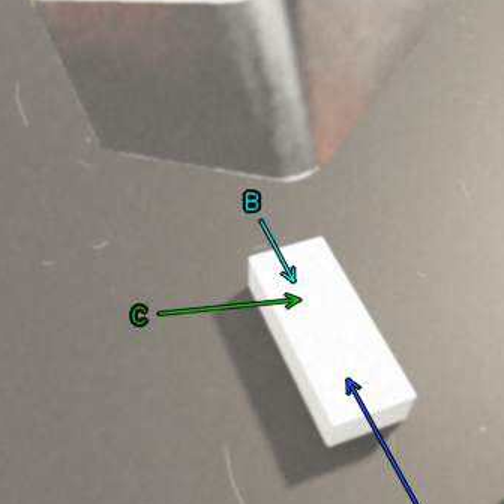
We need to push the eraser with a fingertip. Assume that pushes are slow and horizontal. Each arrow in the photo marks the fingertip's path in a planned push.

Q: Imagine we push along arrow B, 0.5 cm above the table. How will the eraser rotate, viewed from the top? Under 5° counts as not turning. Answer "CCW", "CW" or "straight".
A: straight
